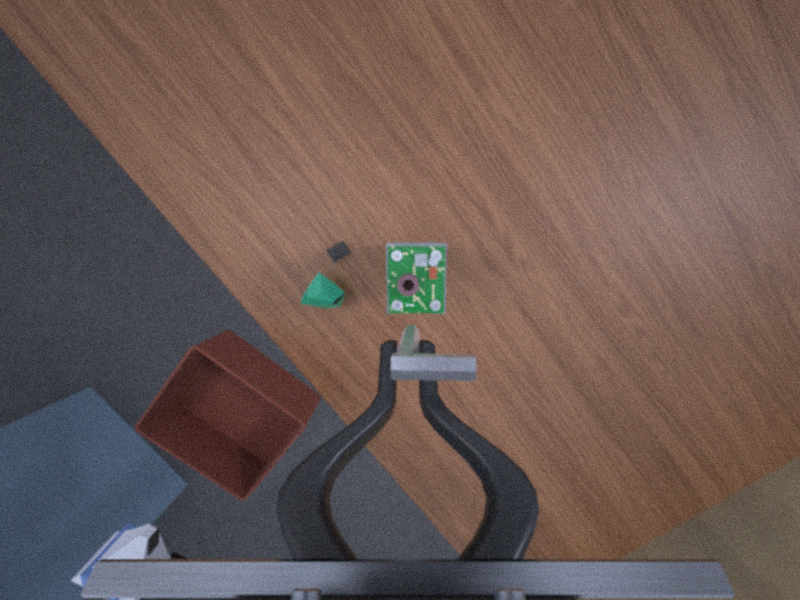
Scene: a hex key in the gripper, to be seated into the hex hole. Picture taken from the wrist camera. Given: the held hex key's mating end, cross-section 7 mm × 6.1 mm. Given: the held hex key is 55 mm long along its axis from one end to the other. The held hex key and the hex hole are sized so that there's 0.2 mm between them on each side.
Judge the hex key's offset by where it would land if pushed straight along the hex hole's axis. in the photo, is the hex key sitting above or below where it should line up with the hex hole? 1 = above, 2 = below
2
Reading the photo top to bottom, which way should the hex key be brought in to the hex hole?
Toward the top
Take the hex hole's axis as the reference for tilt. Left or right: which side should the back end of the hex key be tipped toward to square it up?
Right
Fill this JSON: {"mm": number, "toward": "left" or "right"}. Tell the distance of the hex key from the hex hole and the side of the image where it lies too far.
{"mm": 1.8, "toward": "right"}
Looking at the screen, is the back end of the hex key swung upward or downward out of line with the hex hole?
upward
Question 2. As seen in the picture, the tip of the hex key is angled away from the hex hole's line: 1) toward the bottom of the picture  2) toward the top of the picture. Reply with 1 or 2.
1
